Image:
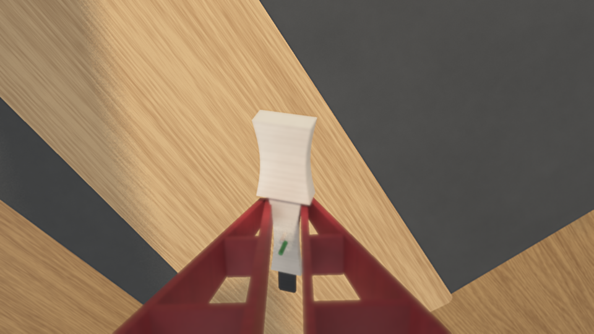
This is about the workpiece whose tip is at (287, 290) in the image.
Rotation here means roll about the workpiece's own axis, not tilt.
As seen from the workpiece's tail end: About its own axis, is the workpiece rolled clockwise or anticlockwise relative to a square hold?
clockwise
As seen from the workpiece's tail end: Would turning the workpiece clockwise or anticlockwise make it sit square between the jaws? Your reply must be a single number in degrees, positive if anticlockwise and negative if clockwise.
17
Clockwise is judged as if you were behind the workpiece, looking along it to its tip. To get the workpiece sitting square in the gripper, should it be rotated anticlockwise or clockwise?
anticlockwise
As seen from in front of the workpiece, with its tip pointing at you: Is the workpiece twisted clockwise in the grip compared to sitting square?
no
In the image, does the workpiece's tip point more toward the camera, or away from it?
away
